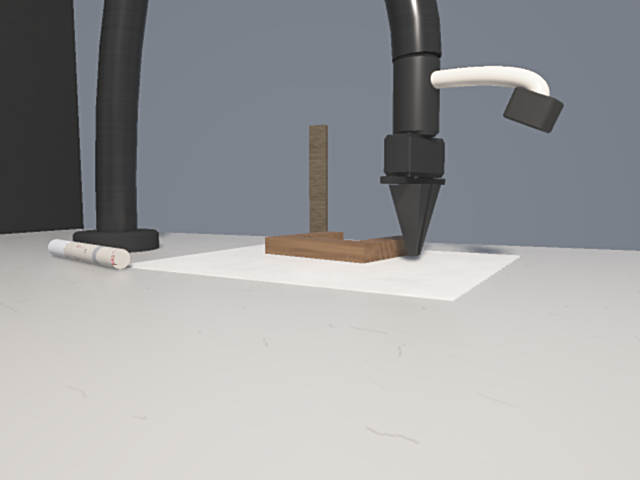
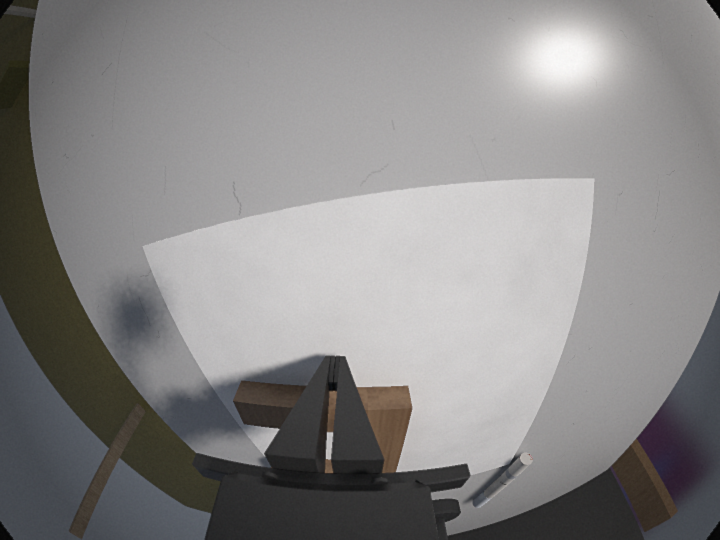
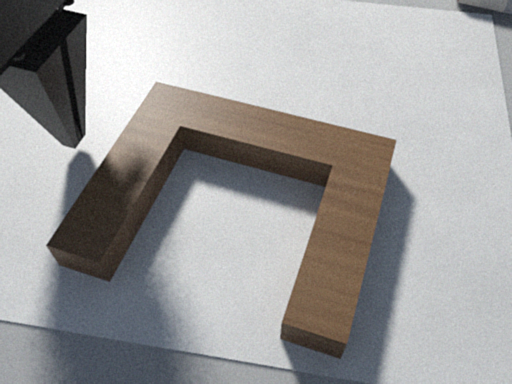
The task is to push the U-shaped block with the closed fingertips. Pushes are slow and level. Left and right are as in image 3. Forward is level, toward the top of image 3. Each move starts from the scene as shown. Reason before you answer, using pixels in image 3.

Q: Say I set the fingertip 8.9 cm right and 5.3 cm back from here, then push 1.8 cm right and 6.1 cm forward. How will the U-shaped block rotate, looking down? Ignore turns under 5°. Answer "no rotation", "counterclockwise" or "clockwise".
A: Center of mass: (242, 182)
Path: (256, 234) to (293, 128)
Looking along the push, its line passes 1.3 cm right of the center of mass.
Pushing on the right turns it counterclockwise.
Answer: counterclockwise

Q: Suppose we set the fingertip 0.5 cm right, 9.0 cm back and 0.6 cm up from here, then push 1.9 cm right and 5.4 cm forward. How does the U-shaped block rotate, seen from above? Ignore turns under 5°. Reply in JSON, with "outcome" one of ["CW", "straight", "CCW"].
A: Center of mass: (242, 182)
Path: (33, 312) to (107, 195)
Looking along the push, its line passes 5.3 cm left of the center of mass.
Pushing on the left turns it clockwise.
Answer: {"outcome": "CW"}
